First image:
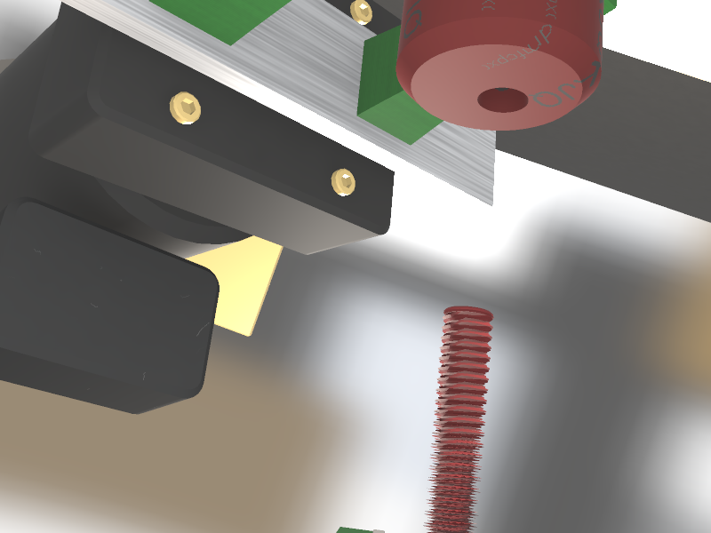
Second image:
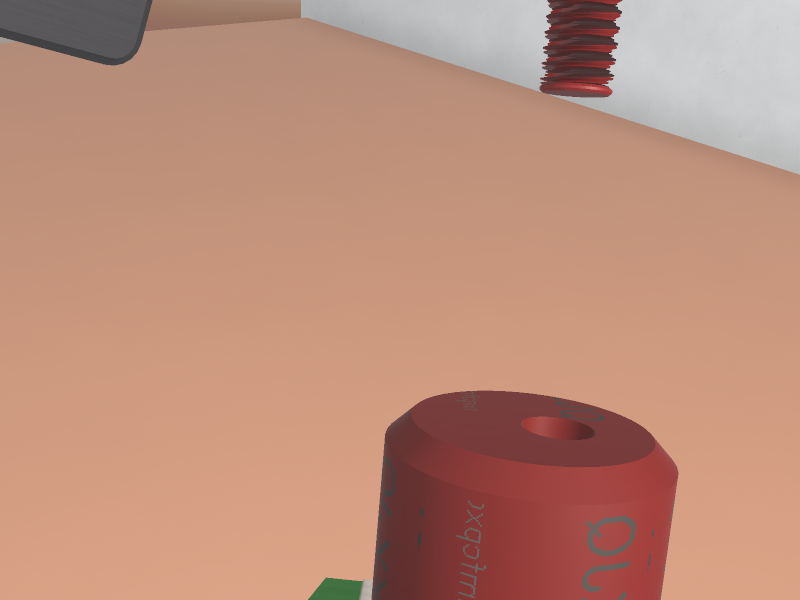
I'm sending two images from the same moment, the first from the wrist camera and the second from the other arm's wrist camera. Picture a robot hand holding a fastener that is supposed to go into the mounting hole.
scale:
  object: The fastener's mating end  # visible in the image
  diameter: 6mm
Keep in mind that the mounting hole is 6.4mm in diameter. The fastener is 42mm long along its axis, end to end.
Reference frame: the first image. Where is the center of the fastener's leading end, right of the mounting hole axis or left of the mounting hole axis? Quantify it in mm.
Left, 2 mm

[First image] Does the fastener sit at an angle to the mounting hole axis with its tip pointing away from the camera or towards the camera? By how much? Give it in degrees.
0 degrees

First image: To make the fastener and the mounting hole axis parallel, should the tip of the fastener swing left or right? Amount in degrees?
0 degrees

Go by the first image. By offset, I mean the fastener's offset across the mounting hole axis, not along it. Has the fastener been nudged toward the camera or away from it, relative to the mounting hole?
Toward it

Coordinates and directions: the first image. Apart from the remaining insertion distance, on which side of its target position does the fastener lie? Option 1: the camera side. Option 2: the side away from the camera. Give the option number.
1
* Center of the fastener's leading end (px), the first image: (468, 311)
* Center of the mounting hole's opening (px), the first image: (502, 100)
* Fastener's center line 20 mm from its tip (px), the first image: (453, 488)
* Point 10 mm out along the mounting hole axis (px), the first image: (497, 172)
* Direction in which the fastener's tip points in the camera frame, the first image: [0.12, -0.95, 0.28]
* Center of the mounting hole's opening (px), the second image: (558, 427)
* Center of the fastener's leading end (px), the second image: (575, 94)
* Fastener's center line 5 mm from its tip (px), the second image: (582, 29)
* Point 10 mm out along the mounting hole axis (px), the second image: (571, 314)
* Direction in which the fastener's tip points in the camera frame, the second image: [-0.08, 0.98, 0.16]
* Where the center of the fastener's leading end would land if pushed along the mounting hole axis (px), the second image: (537, 429)
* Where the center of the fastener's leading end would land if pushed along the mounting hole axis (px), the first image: (486, 96)

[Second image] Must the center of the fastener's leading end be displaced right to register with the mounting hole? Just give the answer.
Yes

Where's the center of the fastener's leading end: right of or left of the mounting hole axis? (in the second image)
Left
